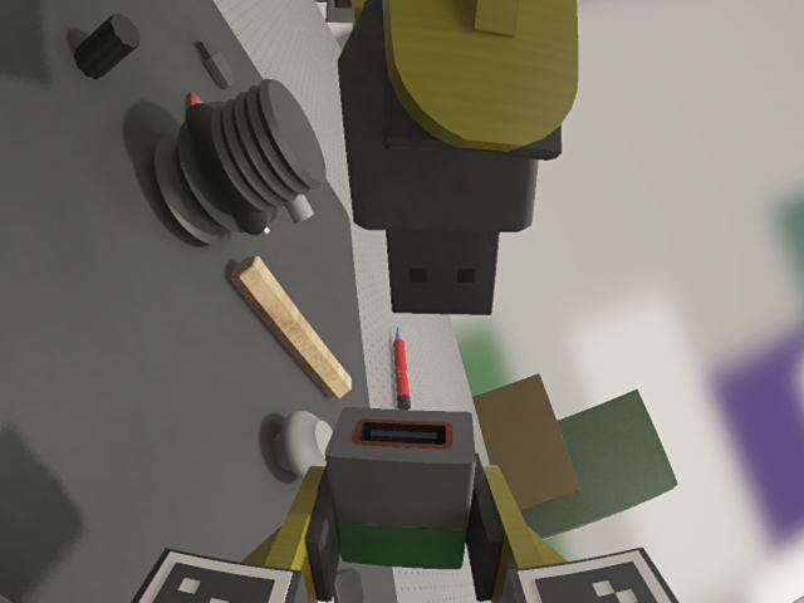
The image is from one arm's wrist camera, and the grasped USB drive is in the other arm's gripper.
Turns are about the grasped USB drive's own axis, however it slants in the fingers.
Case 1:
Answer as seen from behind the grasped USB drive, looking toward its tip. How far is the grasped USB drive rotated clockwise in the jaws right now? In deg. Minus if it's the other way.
19
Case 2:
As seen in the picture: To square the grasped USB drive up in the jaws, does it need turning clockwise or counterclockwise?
counterclockwise
